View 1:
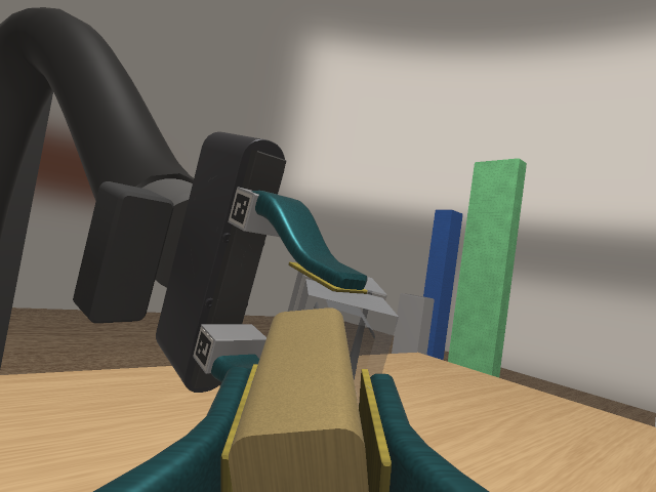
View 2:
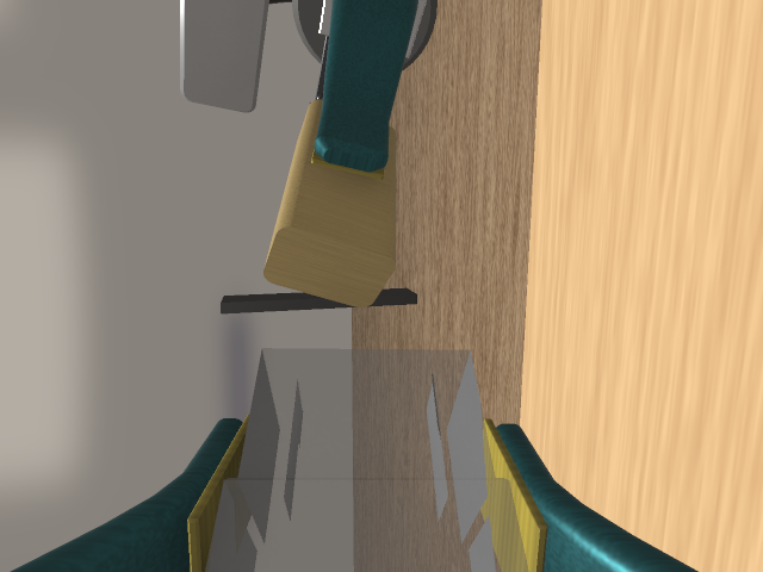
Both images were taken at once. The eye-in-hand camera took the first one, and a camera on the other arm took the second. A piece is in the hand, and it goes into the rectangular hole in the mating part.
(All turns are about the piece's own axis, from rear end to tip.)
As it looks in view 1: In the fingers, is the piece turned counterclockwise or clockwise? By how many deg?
7.9° counterclockwise
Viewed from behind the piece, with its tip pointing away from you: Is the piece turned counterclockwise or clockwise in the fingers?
Counterclockwise
